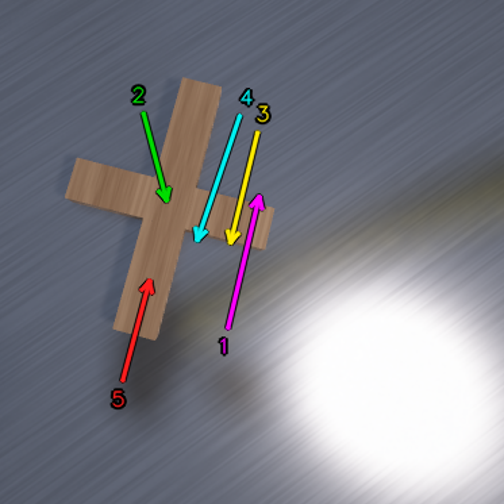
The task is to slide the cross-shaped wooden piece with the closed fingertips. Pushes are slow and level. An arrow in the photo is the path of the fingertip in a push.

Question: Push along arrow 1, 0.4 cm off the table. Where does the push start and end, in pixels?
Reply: From (227, 328) to (259, 196)

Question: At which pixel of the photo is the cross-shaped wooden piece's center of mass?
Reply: (170, 205)

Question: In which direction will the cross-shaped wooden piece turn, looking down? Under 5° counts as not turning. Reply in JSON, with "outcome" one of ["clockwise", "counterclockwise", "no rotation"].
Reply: {"outcome": "counterclockwise"}
